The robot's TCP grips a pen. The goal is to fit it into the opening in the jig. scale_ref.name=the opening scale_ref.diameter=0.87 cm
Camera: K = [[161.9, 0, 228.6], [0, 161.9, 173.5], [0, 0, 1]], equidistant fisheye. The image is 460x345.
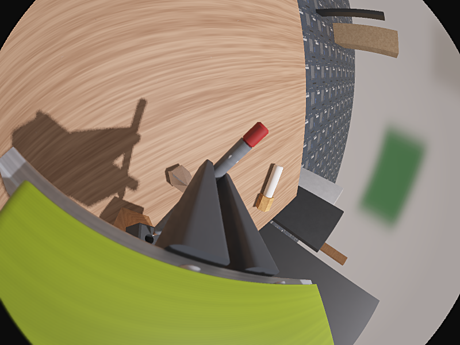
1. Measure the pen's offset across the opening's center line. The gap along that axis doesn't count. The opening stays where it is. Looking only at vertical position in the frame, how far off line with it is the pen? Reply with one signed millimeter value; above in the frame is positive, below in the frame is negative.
+2.4 mm
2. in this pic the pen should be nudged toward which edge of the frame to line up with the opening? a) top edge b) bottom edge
b
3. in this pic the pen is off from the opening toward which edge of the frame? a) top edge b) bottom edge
a
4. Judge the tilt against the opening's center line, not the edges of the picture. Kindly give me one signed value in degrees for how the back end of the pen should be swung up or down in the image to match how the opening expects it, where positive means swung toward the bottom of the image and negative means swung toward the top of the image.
+16°
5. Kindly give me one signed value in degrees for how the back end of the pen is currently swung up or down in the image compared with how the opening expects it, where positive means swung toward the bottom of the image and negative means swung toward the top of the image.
-16°
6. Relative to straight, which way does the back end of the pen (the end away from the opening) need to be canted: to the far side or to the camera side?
Far side
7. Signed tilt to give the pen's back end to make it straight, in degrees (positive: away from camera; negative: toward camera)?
+5°
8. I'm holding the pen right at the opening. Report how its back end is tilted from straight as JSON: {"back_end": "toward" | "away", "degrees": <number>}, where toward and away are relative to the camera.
{"back_end": "toward", "degrees": 5}
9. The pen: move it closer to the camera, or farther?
Closer
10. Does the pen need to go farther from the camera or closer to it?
Closer to the camera, by 2.8 mm.
